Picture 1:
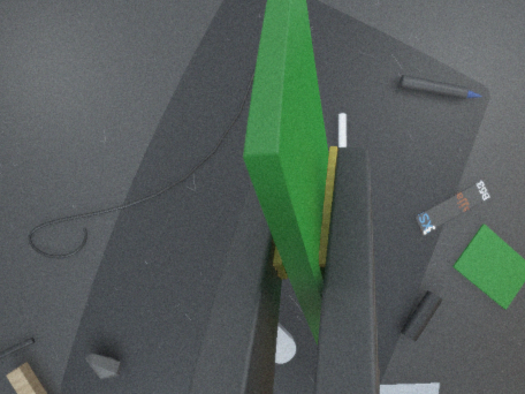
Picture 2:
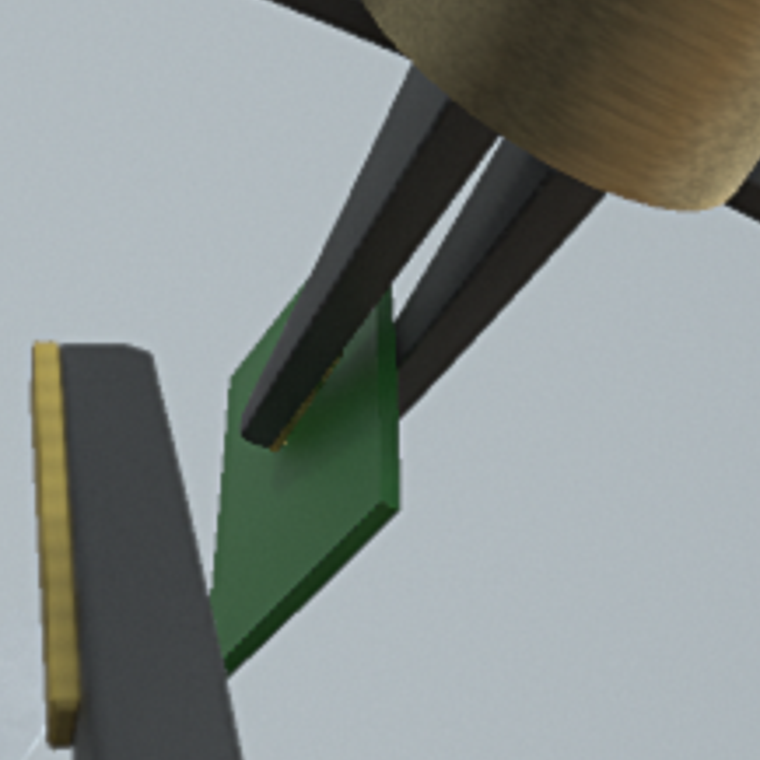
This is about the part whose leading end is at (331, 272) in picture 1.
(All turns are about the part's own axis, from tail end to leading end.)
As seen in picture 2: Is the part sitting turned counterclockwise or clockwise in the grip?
Clockwise
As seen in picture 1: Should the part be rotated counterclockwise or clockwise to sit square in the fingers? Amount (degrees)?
Clockwise, 6 degrees
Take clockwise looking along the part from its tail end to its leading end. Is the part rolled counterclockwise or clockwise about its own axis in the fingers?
Counterclockwise
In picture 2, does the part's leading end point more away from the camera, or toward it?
Toward
